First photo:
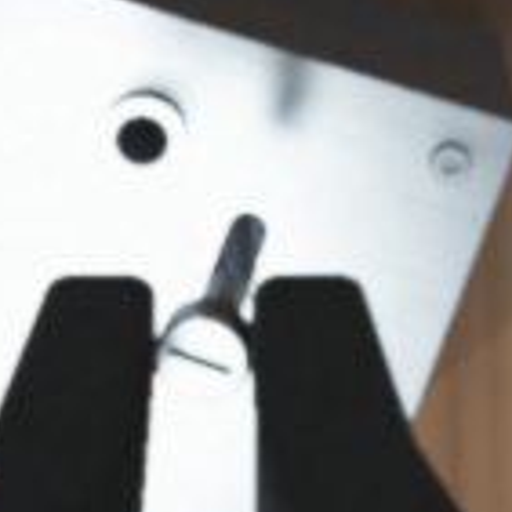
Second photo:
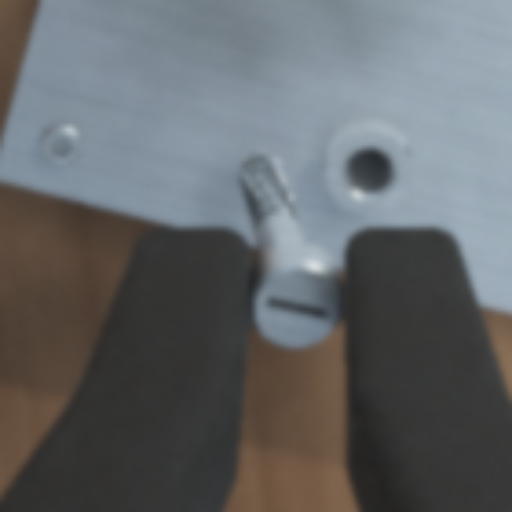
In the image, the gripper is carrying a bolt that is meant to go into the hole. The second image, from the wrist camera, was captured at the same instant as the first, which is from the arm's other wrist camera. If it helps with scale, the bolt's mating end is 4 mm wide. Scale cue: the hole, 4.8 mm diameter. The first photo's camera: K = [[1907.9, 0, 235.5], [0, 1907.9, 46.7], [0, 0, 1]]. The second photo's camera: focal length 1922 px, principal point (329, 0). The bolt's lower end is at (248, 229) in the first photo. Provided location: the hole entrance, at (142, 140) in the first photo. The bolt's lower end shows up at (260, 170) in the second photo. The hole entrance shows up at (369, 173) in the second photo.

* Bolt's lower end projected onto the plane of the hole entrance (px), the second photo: (258, 129)
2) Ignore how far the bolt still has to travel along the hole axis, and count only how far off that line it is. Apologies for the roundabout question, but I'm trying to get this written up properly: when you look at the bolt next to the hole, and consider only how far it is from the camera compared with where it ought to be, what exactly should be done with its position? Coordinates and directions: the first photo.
Move it closer to the camera
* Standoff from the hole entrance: 9.6 mm
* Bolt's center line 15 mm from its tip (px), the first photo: (222, 301)
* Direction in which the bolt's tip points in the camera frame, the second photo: [-0.15, -0.33, 0.93]
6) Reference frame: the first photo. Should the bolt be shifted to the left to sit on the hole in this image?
Yes
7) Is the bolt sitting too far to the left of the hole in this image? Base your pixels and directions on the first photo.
No
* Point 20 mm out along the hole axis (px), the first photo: (119, 226)
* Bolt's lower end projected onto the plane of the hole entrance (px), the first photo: (252, 188)
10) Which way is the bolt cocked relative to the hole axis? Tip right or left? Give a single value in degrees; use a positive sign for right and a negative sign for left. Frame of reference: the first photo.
6
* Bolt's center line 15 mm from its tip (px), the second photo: (281, 245)
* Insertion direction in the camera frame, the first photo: [0.05, -0.32, 0.95]
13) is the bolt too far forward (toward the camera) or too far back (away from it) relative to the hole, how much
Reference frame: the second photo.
too far forward, 5.7 mm
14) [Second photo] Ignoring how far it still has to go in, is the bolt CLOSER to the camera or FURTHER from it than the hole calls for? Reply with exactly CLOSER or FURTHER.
CLOSER
